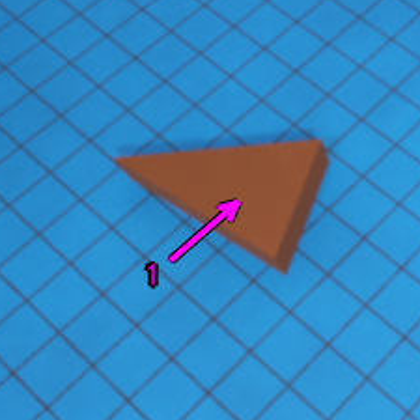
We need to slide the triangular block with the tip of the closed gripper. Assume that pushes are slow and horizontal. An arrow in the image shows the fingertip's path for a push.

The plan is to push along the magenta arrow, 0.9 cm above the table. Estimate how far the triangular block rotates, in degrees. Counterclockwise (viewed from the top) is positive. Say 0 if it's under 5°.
0
